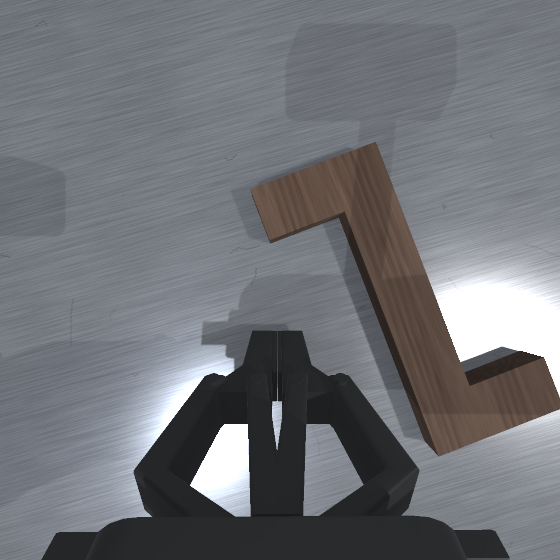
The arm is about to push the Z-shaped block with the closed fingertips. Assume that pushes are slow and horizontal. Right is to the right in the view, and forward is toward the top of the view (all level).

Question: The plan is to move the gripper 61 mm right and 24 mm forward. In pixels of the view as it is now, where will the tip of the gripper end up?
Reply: (412, 291)

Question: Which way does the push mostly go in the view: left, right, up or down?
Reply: right

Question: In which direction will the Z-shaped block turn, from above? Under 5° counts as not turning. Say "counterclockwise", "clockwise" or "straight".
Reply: straight
